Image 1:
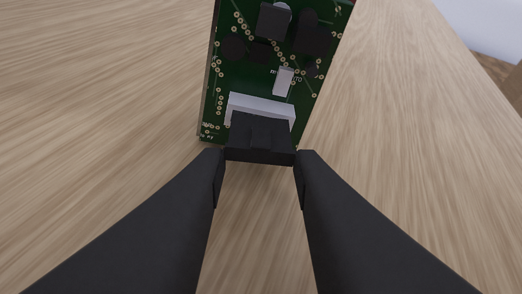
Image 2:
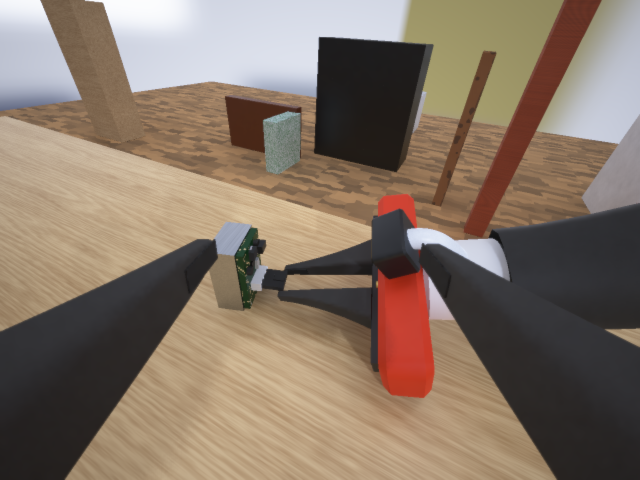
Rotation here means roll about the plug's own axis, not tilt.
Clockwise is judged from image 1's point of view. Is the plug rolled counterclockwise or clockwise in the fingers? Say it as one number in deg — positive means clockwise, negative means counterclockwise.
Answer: 7
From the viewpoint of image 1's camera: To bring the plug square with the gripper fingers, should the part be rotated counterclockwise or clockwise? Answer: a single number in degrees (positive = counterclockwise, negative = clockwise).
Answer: 7
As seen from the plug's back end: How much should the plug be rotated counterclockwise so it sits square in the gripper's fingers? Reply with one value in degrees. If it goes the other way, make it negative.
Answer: 7
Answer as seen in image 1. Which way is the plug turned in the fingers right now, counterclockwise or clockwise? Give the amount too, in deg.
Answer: clockwise, 7 deg
